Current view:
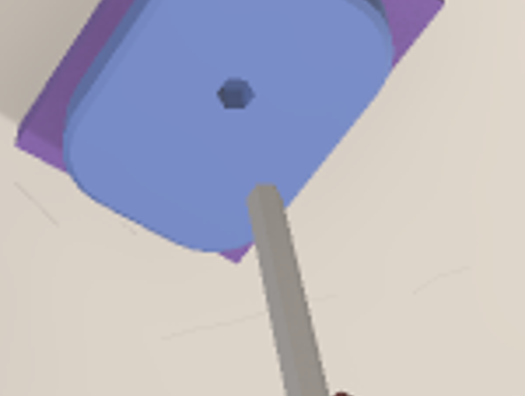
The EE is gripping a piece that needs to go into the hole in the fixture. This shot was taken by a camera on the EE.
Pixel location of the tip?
(264, 197)
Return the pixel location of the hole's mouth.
(235, 94)
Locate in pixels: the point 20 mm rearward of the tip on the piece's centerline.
(288, 307)
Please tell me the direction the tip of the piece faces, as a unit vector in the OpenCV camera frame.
[-0.07, -0.54, 0.84]
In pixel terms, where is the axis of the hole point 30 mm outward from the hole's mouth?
(242, 243)
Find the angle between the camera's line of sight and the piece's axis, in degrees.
32
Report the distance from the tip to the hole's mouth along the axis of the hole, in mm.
18.3
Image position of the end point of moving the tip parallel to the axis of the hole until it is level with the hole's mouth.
(258, 110)
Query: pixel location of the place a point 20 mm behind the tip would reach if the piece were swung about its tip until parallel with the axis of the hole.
(271, 312)
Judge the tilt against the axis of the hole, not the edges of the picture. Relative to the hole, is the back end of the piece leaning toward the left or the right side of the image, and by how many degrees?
Toward the right side, 4 degrees
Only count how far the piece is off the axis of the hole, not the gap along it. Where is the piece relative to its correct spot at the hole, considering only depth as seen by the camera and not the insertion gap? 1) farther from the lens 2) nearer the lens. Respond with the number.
1
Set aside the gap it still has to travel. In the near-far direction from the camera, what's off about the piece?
It's too far from the camera.
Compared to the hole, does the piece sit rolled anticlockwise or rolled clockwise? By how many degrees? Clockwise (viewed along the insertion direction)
Hard to tell from this view: probably between 17° clockwise and 11° anticlockwise. A closer look or another angle would help.
